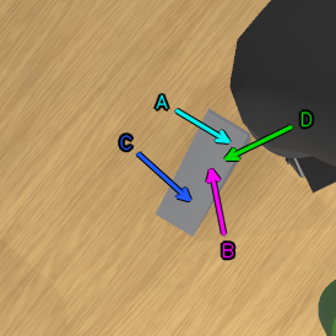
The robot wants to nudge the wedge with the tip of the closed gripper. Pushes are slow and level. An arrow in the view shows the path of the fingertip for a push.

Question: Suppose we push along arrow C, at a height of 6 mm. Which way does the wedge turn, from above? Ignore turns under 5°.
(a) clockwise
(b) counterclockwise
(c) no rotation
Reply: b
